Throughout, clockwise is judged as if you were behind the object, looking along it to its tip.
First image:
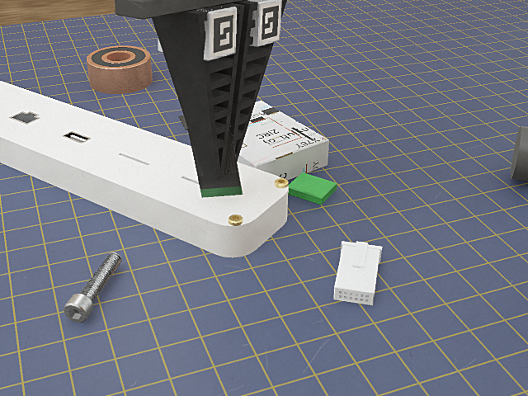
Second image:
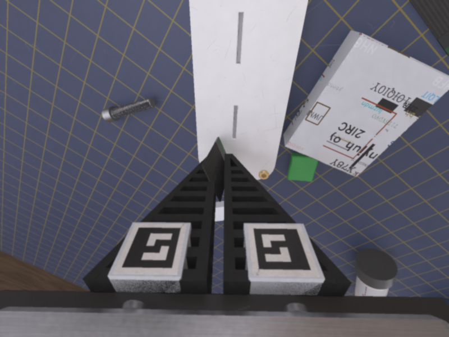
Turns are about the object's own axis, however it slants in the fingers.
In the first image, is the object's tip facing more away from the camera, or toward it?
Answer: away
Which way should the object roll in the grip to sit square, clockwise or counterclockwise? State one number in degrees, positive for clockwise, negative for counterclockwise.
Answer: 23
